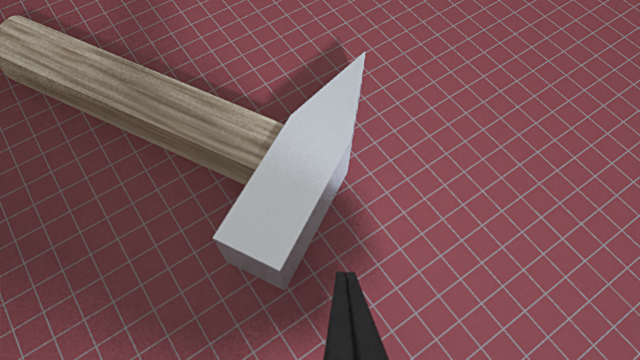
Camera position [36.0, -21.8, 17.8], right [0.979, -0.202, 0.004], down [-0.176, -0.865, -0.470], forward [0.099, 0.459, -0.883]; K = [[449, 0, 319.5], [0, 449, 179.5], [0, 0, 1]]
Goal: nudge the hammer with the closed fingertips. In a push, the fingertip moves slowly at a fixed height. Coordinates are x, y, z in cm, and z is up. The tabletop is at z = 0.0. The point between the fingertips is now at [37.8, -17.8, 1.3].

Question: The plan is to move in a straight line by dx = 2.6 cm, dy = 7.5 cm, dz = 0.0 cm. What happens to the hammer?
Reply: It slides along with almost no turn.

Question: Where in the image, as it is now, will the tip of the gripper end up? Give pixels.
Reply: [362, 111]

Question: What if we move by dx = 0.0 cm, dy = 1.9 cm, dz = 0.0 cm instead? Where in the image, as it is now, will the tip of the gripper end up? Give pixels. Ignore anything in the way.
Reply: [333, 237]

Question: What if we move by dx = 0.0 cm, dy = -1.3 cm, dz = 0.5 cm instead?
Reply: [354, 317]

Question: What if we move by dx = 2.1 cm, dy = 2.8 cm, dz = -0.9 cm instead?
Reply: [376, 217]

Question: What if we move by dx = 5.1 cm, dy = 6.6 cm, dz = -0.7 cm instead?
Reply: [420, 128]
